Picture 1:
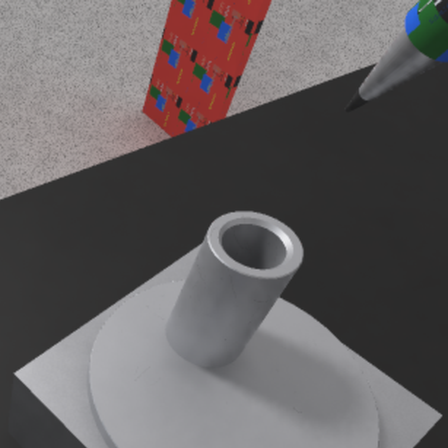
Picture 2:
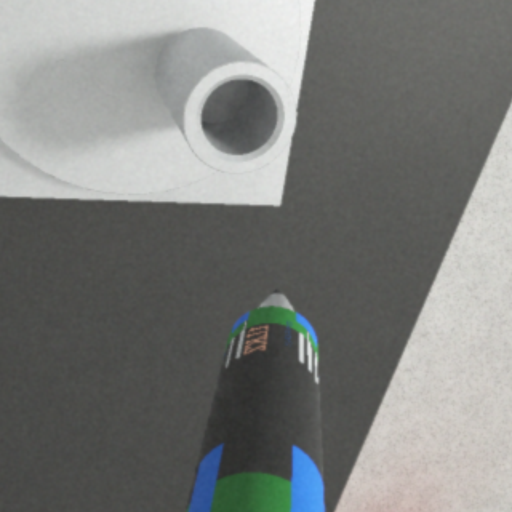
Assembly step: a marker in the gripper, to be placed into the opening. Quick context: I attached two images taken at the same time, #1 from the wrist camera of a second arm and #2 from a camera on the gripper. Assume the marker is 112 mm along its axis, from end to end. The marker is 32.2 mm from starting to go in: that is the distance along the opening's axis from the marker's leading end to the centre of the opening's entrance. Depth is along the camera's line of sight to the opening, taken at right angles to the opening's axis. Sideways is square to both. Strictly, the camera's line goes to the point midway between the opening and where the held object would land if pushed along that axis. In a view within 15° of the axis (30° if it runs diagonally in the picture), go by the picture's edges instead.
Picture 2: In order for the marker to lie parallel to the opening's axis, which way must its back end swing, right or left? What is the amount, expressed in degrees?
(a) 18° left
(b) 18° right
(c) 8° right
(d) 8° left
b
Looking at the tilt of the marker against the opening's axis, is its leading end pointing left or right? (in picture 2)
Right
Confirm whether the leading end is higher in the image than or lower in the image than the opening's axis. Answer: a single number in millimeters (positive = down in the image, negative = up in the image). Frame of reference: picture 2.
+34.8
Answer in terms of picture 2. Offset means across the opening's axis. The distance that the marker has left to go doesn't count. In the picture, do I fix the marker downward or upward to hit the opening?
Fix it upward in the picture.
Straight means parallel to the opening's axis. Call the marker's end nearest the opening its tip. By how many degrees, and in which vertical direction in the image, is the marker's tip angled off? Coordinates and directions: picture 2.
10° down
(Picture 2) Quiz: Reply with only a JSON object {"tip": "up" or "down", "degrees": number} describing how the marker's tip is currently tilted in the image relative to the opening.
{"tip": "down", "degrees": 10}
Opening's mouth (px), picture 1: [255, 242]
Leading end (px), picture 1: [347, 109]
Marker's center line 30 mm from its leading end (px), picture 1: [430, 38]
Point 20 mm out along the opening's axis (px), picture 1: [281, 196]
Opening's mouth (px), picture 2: [241, 119]
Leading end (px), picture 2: [277, 292]
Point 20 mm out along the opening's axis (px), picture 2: [261, 142]
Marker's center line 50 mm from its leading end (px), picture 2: [267, 392]
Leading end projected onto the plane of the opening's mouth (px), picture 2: [245, 236]
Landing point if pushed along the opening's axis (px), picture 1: [300, 190]
